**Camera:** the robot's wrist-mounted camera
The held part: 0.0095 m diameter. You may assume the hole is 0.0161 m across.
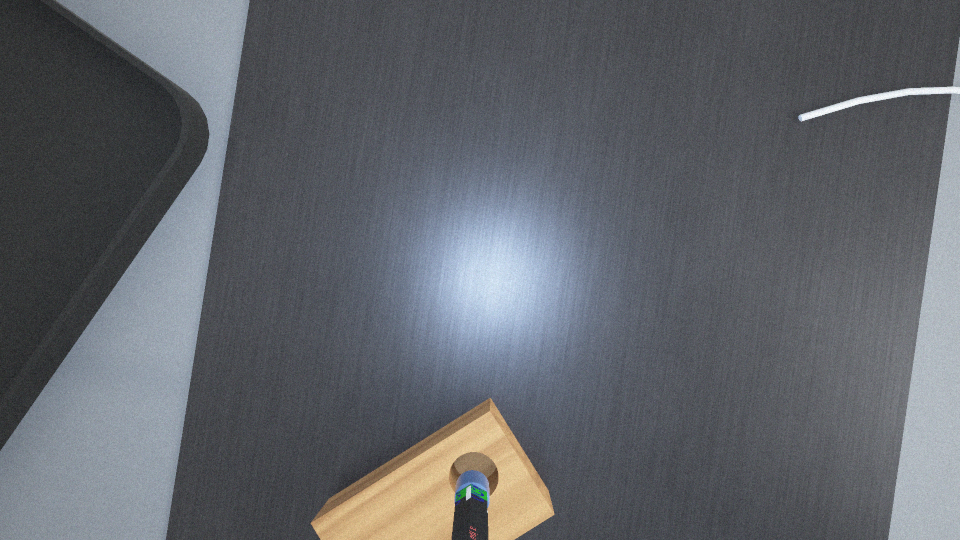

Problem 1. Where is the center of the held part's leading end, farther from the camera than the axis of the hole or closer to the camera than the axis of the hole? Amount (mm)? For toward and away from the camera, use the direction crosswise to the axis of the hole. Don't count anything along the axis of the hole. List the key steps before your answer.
Leading end at (472,485), hole at (473,476)
Gap along the axis ≈ 24.6 mm
Pushed straight in, it lands at (475,461)
Its miss has a component of 15.6 px closer to the camera
Scale that way ≈ 3.1 px/mm
Offset = 15.6 / 3.1 = 5.0 mm
Answer: 5.0 mm closer

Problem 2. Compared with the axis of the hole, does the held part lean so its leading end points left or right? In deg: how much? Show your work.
Leading end at (472,485)
30 mm back along its center line: (471,529)
If it were straight, that would be at (468,525)
The difference has a component of 3.1 px right
At about 4.19 px/mm, that's 3.1 / 4.19 = 0.7 mm
Its back end leans asin(0.7 / 30) = 1° that way, so its leading end points left
Answer: 1° left

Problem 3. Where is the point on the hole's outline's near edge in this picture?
(476,452)

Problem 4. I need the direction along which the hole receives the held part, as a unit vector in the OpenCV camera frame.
[0.02, 0.02, 1.00]
